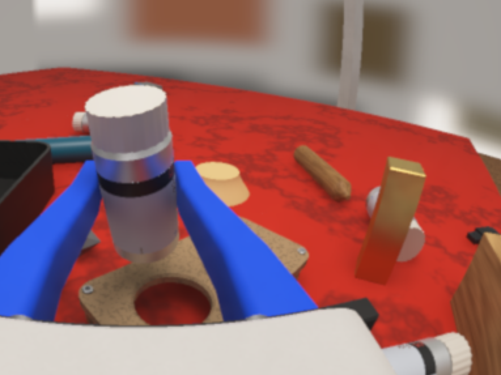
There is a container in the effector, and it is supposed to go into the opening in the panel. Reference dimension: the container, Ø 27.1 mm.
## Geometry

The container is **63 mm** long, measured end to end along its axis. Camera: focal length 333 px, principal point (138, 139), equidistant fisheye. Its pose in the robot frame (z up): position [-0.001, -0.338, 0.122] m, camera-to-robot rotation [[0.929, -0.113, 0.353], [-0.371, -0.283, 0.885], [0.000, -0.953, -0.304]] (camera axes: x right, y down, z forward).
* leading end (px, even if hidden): (146, 241)
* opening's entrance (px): (173, 299)
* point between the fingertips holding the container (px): (138, 176)
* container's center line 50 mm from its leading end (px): (130, 135)
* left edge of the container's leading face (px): (119, 242)
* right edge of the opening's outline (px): (212, 299)
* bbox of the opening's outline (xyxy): [133, 274, 212, 329]
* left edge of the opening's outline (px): (133, 298)
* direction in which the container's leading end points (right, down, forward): [0.12, 0.87, 0.47]
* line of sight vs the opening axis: 45°
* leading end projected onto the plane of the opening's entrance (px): (146, 279)
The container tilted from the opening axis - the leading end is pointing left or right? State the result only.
right
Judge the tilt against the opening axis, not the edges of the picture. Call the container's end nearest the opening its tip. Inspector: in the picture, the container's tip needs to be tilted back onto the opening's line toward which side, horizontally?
Left
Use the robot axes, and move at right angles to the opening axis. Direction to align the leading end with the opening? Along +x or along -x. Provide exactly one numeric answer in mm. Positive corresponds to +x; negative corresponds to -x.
5
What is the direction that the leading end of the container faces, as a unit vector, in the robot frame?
[0.18, 0.13, -0.98]
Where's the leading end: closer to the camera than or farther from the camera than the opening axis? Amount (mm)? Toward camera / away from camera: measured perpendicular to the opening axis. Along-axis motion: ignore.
farther, 13 mm
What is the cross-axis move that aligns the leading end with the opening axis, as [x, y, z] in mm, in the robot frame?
[5.3, -16.7, 0.0]
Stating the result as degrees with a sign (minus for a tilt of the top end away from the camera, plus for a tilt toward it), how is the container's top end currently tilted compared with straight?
+11°
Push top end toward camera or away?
away
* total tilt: 13°
